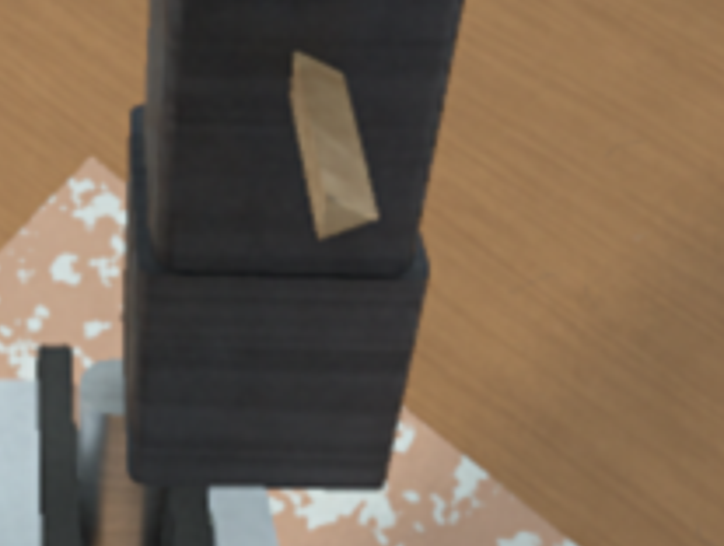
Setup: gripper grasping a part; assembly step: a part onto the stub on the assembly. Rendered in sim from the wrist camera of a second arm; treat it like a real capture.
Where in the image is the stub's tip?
(127, 386)
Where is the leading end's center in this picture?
(245, 396)
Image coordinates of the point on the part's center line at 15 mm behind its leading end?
(268, 200)
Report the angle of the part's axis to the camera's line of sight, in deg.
38
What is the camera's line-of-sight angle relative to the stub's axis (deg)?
38
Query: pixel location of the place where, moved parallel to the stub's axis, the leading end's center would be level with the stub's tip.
(242, 422)
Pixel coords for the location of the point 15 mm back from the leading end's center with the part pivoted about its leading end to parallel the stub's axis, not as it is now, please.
(272, 197)
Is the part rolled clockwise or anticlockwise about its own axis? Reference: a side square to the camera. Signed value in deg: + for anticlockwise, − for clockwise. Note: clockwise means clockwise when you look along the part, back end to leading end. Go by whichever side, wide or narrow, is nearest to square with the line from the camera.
11
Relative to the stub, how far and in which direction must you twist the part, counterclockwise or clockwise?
Twist it 2° counterclockwise.
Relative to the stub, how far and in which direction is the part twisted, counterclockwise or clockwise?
It's twisted 2° clockwise.
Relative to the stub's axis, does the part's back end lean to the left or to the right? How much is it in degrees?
1° left
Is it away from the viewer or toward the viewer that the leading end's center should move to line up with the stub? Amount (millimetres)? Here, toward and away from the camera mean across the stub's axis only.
1.2 mm away
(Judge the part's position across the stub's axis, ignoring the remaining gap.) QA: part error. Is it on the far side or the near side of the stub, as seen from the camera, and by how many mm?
Near side, 1.2 mm
